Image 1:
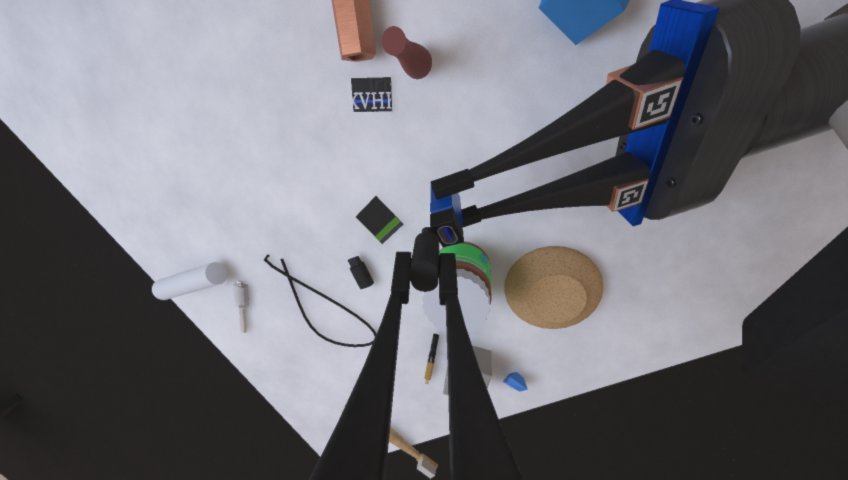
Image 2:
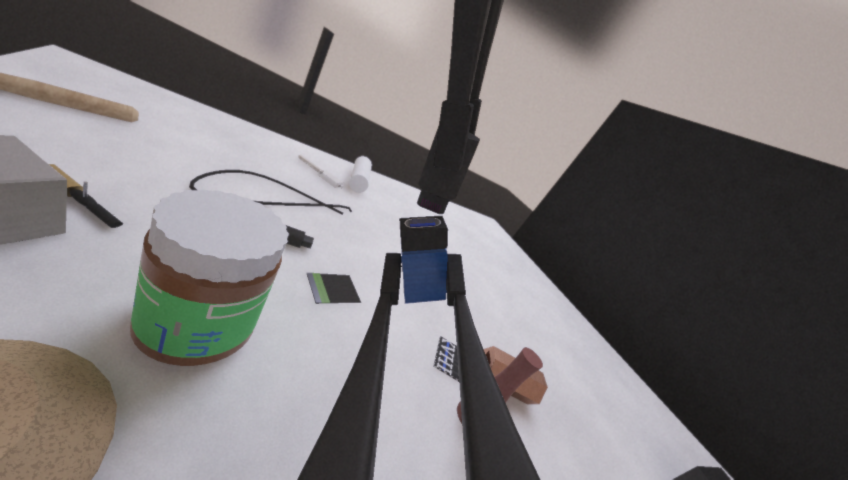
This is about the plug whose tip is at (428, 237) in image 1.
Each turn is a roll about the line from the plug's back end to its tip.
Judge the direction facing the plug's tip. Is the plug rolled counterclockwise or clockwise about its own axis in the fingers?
clockwise

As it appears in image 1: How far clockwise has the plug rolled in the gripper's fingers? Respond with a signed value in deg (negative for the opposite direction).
-5

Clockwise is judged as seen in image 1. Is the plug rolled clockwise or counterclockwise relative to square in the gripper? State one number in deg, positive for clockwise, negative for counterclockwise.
-5

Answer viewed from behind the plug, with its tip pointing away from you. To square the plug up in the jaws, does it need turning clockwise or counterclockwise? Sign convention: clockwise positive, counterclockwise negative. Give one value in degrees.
5
